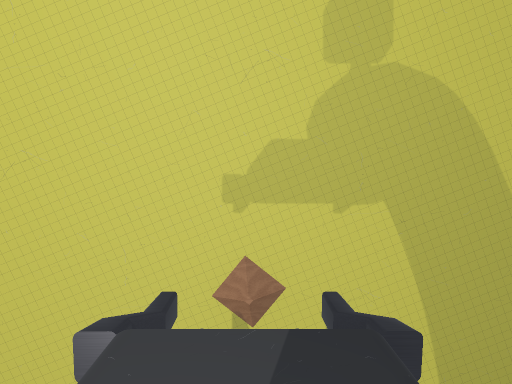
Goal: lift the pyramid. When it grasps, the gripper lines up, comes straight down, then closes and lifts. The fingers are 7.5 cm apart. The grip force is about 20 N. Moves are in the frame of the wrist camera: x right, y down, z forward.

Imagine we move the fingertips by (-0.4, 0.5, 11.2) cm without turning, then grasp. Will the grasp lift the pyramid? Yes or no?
No
